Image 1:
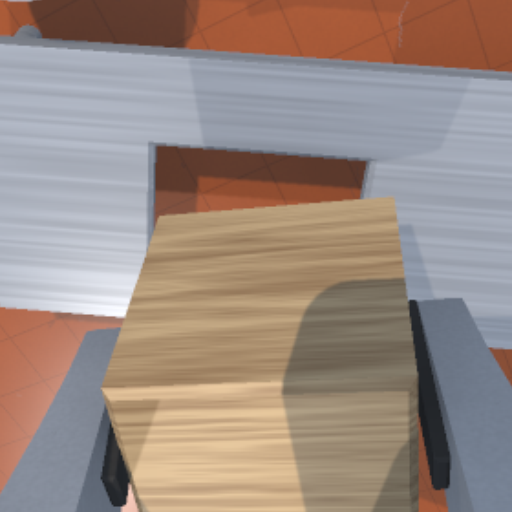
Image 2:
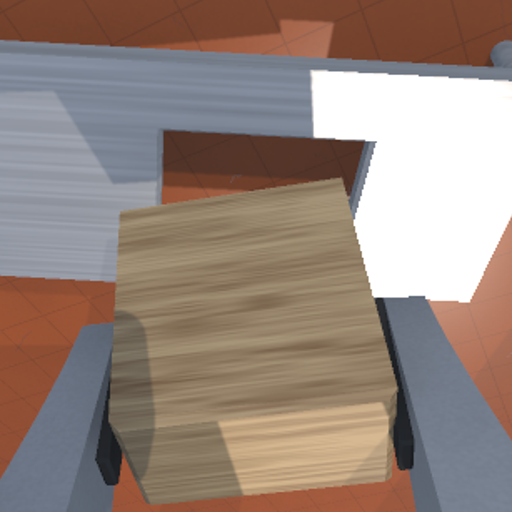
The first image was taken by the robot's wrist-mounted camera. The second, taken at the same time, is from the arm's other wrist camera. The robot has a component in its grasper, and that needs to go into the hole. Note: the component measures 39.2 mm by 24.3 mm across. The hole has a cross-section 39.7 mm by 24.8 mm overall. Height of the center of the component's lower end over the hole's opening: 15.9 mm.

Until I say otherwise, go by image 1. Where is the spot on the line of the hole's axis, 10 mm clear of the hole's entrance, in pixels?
[254, 242]
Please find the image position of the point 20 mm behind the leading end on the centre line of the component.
[274, 332]
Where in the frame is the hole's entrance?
[255, 214]
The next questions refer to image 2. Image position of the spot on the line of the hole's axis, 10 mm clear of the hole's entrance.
[260, 222]
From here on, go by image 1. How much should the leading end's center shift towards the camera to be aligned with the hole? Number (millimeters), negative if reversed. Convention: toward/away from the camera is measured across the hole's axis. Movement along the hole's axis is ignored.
1.0
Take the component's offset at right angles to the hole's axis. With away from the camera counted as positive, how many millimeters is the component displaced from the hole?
1.0 mm
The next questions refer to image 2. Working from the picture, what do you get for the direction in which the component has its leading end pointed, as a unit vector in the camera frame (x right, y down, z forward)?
[-0.02, -0.75, 0.67]
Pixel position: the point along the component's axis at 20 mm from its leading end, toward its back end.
[244, 319]
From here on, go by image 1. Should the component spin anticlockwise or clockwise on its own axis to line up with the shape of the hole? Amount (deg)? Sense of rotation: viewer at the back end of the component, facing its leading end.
12° clockwise
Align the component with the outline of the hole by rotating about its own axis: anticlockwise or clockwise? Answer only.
Clockwise
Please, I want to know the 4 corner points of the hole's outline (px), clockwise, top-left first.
[153, 147], [371, 163], [348, 276], [151, 260]
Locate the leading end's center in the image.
[280, 263]
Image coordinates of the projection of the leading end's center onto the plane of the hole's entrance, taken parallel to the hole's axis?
[279, 218]
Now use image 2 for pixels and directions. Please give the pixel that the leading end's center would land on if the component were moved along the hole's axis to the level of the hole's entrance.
[236, 186]
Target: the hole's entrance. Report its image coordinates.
[258, 190]
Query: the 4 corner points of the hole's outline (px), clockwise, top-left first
[162, 133], [370, 144], [344, 240], [160, 230]
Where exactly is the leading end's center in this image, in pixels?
[236, 240]
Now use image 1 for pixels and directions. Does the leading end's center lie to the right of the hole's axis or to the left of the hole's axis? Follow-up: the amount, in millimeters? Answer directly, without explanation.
4.6 mm right
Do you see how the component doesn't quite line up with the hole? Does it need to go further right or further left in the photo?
It needs to go further left.
